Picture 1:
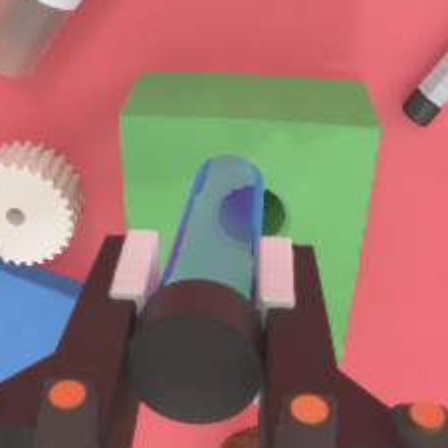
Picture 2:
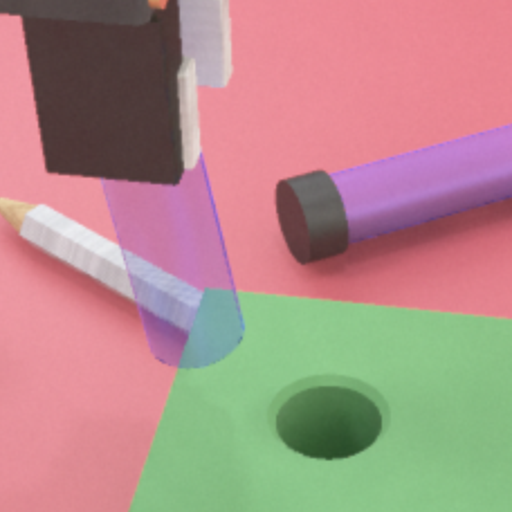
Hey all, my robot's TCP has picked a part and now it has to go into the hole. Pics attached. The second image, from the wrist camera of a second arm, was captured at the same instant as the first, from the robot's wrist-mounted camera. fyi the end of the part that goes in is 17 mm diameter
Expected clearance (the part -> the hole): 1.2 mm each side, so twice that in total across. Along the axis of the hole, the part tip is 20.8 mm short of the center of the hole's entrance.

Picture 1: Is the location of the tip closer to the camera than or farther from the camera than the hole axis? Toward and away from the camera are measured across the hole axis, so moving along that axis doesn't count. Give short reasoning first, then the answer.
Picture 1: tip at (229, 186), hole at (251, 218)
Picture 2: tip at (197, 338), hole at (328, 415)
Let g be the gap along the axis, d the offset away from picture 1's camera, and s the offset to the right in picture 1
s ≈ -6.3 mm
In picture 1 it looks -7.7 mm out along the axis: 0.53 g + 0.85 d + 0.03 s = -7.7
In picture 2 it looks 13.5 mm out along the axis: 0.72 g - 0.13 d + 0.68 s = 13.5
Solving: g = 20.8 mm, d = -21.8 mm
Final answer: Closer

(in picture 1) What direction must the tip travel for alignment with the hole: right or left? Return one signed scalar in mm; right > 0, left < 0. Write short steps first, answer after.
Tip at (229, 186), hole at (251, 218)
Gap along the axis ≈ 20.8 mm
Pushed straight in, it lands at (232, 148)
Its miss has a component of 22.9 px left
Scale that way ≈ 3.62 px/mm
Offset = 22.9 / 3.62 = 6.3 mm
Final answer: +6.3

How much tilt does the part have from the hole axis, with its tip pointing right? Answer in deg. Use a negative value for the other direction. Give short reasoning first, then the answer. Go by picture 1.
Tip at (229, 186)
50 mm back along its center line: (208, 288)
If it were straight, that would be at (216, 321)
The difference has a component of 8.9 px left
At about 5.57 px/mm, that's 8.9 / 5.57 = 1.6 mm
Its rear end leans asin(1.6 / 50) = 2° that way, so its tip points right
Final answer: +2

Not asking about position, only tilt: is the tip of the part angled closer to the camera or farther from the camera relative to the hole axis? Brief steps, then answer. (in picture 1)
Tip at (229, 186)
50 mm back along its center line: (208, 288)
If it were straight, that would be at (216, 321)
The difference has a component of 30.8 px closer to the camera
At about 4.29 px/mm, that's 30.8 / 4.29 = 7.2 mm
Its rear end leans asin(7.2 / 50) = 8° that way, so its tip points farther from the camera
Final answer: Farther
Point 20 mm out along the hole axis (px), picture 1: (249, 259)
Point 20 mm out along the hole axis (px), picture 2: (328, 333)
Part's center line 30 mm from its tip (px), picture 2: (161, 203)
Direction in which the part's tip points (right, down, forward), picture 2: [0.17, 0.76, 0.63]
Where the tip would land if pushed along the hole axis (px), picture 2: (203, 424)
